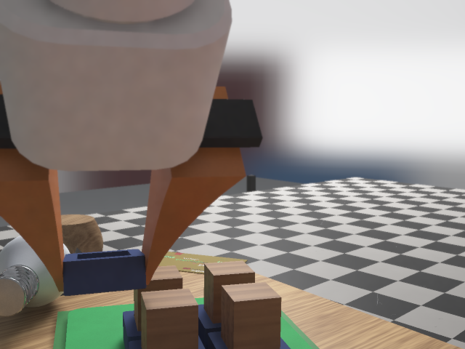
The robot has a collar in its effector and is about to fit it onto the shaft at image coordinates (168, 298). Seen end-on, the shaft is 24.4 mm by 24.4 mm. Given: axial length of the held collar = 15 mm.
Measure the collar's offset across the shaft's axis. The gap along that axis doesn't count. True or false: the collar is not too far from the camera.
False
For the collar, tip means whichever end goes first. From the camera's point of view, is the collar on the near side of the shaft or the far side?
The far side.
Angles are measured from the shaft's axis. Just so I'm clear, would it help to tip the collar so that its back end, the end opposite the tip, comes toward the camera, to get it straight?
Yes
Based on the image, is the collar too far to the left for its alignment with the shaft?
Yes
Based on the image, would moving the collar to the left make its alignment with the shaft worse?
Yes
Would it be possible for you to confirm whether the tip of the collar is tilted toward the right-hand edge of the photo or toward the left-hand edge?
It is tilted toward the right-hand edge.
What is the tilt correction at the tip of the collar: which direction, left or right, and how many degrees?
Left, 2°
